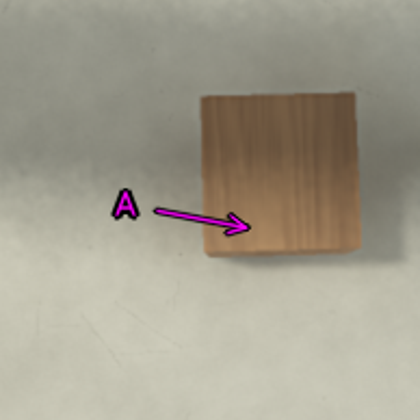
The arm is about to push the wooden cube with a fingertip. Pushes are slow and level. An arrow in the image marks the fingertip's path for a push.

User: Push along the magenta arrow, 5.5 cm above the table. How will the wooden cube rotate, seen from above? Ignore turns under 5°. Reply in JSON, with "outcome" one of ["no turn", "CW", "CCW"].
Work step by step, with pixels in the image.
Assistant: The push goes from (156, 210) to (246, 227).
In the image, it goes mostly right.
The center of mass is at (277, 180). Projected to the push's height, it's at (279, 173).
The push's line passes below the center of mass.
Pushing right, below the center of mass, turns it counterclockwise.
Answer: {"outcome": "CCW"}
